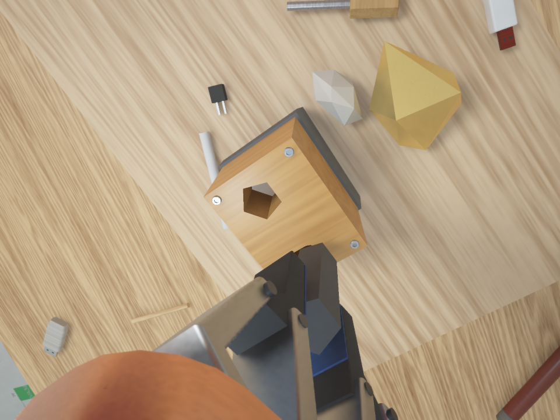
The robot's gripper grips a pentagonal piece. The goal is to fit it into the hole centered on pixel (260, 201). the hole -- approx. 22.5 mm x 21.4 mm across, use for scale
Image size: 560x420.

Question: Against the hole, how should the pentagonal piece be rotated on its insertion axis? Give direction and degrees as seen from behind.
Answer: Clockwise 4°
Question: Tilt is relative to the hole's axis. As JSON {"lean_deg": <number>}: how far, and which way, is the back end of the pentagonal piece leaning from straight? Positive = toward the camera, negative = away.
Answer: {"lean_deg": 15}
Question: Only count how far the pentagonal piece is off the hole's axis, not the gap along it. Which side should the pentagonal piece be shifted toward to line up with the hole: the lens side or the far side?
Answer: the lens side
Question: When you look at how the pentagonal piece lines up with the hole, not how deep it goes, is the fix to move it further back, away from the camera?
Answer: No
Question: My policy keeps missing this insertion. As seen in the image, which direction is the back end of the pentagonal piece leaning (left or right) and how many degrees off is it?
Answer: Left, 5 degrees
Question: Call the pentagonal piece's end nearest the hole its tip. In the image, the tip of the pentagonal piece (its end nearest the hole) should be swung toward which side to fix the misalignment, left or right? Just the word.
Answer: left
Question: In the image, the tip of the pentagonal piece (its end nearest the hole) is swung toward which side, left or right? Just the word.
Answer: right
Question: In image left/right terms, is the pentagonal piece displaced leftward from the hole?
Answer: No
